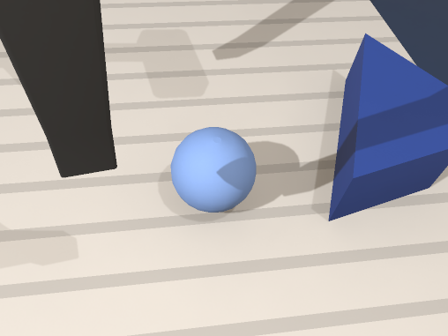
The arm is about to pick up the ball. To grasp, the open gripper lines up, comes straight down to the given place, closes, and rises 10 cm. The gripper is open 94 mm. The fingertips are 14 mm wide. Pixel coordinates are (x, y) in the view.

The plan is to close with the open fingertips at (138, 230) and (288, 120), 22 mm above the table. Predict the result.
It's held firmly, and lifts cleanly.
